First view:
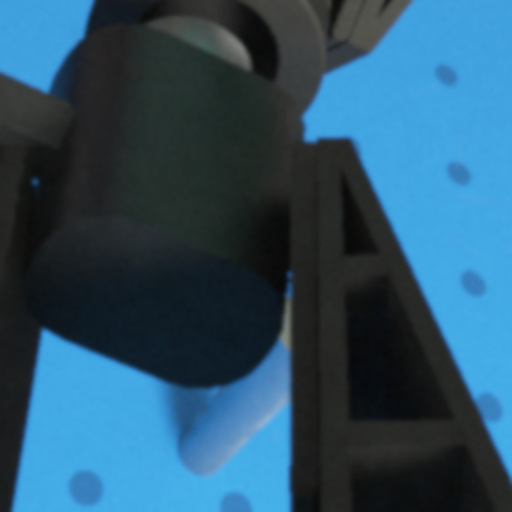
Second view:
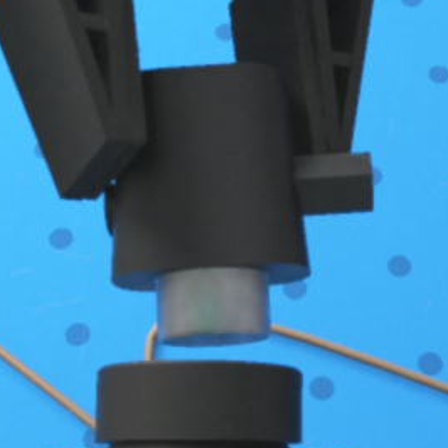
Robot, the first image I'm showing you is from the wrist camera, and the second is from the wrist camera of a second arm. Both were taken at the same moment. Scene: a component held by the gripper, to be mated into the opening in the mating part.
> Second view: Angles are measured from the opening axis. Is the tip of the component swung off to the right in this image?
Yes.
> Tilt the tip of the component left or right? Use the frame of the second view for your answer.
Left
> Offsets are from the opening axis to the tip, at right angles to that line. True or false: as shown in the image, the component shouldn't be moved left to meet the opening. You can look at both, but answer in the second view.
False
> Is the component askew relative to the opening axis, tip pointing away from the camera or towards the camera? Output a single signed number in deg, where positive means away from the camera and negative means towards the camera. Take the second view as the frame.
0
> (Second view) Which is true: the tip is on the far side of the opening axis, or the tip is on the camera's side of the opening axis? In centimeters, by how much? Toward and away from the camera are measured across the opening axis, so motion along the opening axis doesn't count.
0.03 cm to the far side
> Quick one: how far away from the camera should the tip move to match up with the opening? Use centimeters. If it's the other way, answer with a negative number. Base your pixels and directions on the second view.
-0.03
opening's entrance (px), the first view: (204,56)
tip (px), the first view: (183,72)
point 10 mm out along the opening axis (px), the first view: (191,117)
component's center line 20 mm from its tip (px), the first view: (165,214)
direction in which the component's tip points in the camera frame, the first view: [-0.01, -0.46, 0.89]
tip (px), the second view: (214,340)
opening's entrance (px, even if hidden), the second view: (200,369)
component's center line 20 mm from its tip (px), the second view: (207,169)
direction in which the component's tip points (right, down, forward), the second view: [0.06, 0.98, -0.18]
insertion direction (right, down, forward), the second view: [0.00, 0.98, -0.18]
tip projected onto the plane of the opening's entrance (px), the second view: (214,370)
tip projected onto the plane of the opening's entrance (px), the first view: (187,52)
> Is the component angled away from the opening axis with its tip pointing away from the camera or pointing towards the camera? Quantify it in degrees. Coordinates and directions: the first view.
1° towards
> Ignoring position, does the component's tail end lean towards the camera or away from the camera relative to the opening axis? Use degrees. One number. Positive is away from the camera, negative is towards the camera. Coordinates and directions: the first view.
+1
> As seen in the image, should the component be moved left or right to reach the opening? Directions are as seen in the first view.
Right
